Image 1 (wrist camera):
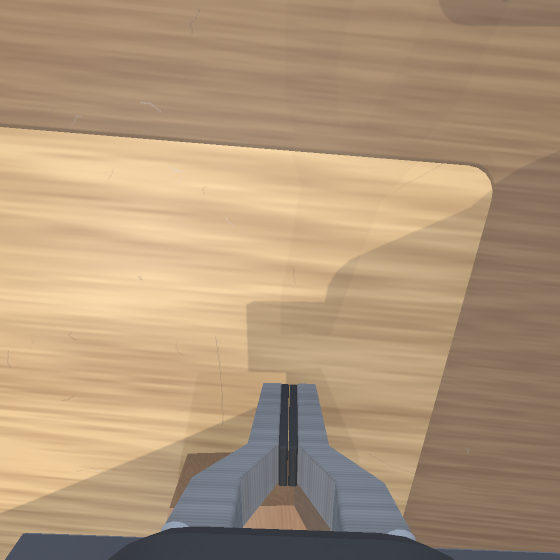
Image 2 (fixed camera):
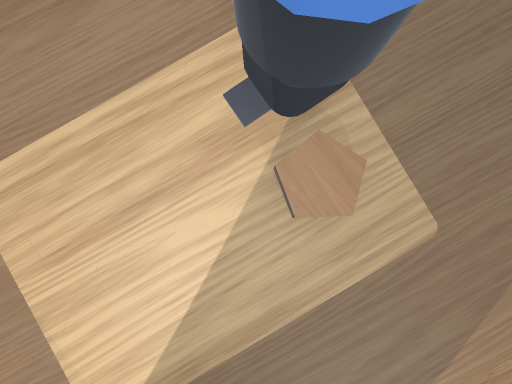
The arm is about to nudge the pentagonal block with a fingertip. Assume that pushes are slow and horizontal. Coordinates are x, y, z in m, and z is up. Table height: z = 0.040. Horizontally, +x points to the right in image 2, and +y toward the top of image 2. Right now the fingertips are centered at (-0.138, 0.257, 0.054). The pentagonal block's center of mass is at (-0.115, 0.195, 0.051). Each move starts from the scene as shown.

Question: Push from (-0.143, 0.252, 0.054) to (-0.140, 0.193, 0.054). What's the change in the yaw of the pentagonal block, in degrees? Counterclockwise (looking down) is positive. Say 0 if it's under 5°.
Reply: 27

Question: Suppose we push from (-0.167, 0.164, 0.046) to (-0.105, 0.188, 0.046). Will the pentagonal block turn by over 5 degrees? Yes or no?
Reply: Yes

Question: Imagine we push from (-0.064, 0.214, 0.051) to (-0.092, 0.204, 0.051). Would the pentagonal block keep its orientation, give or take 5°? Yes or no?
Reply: Yes

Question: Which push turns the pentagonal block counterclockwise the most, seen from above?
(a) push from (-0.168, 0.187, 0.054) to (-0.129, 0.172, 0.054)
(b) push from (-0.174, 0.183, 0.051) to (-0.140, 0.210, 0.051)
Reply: (a)

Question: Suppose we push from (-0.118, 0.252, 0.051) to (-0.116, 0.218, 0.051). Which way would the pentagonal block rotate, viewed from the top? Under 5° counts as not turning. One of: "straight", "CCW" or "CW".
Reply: straight

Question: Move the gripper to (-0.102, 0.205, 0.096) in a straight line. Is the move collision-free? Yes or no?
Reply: Yes

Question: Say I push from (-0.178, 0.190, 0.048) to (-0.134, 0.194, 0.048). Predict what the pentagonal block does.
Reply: It slides along with almost no turn.

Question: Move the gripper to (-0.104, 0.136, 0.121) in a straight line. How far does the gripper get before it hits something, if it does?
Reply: All the way

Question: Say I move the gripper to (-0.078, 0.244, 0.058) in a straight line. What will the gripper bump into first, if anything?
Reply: Nothing
